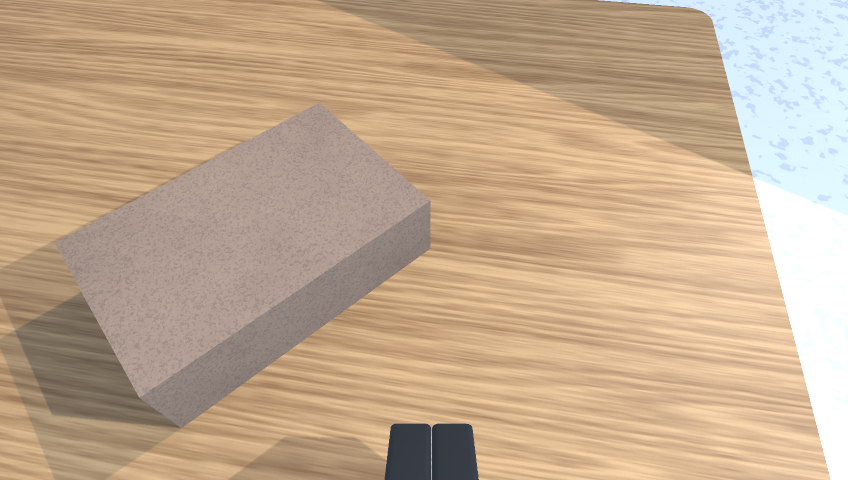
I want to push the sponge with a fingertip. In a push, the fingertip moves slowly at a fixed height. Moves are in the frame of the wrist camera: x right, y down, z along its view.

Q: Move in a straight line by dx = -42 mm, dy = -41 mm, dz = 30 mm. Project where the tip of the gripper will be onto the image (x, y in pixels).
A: (288, 278)

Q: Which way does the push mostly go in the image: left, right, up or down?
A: up

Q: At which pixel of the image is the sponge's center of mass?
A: (258, 245)

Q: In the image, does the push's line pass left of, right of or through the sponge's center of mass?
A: Through it

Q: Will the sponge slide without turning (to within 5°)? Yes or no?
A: Yes
